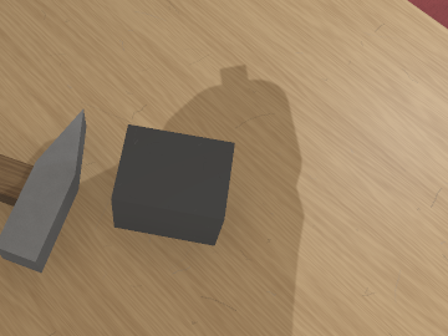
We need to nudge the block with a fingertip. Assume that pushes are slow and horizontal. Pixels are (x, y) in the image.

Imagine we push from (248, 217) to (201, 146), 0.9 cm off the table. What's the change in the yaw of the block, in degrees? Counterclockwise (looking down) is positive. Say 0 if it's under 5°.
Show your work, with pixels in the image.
In the image, it goes mostly up.
The center of mass is at (172, 186). Projected to the push's height, it's at (171, 196).
The push's line passes right of the center of mass.
Pushing up, right of the center of mass, turns it counterclockwise.
Answer: 27
